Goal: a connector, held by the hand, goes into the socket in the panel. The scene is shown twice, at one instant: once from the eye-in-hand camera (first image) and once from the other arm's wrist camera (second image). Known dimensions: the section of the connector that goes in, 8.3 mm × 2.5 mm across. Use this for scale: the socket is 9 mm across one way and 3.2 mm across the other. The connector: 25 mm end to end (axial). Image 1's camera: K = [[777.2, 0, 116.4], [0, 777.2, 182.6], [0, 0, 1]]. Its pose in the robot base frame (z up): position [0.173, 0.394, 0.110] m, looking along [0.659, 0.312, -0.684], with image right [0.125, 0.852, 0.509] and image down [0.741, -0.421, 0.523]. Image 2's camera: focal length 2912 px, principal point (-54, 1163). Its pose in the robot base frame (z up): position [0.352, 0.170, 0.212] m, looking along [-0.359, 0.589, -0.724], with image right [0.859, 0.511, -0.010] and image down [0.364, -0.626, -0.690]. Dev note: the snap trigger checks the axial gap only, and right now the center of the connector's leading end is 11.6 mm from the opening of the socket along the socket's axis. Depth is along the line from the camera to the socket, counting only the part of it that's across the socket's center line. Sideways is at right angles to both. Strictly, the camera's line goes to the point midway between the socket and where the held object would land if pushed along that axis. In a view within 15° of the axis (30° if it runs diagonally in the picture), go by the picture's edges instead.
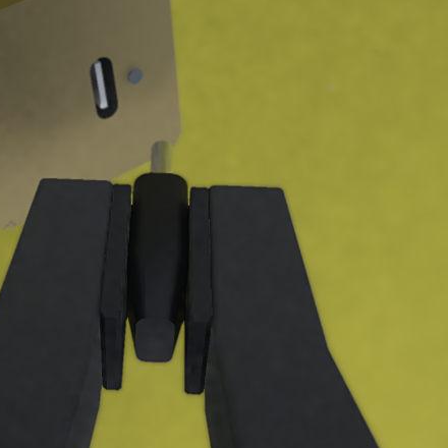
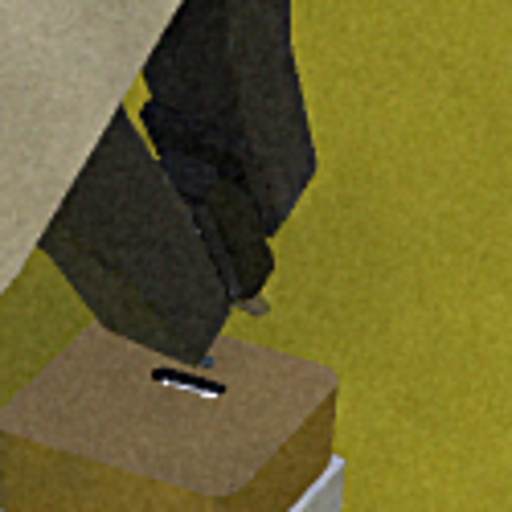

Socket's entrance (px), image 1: (104, 88)
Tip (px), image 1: (161, 166)
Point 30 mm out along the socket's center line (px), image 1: (258, 224)
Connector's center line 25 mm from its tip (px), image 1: (154, 340)
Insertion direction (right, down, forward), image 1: [-0.51, -0.52, 0.68]
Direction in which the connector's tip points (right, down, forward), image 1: [0.07, -0.67, 0.74]
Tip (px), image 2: (237, 297)
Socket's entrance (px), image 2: (188, 381)
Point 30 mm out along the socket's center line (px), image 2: (202, 124)
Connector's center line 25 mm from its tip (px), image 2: (184, 174)
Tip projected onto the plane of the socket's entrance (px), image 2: (230, 392)
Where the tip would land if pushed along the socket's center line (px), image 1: (111, 120)

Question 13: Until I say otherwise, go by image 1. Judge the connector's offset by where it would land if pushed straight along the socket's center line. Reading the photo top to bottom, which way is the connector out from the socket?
Toward the bottom

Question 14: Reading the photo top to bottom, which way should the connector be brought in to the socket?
Toward the top

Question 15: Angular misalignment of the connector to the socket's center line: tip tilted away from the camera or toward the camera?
Away

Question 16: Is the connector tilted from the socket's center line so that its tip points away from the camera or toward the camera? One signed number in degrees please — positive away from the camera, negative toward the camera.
20

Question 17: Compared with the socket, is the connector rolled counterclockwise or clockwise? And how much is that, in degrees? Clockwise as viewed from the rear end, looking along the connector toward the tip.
Clockwise, 7 degrees

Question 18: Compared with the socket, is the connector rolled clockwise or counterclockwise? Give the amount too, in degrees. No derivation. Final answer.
Clockwise, 7 degrees

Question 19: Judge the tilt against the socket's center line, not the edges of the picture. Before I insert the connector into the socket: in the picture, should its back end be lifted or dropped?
Lifted

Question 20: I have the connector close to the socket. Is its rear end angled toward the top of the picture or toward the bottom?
Bottom

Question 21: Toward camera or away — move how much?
5 mm toward the camera.

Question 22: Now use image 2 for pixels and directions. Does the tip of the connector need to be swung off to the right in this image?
No.
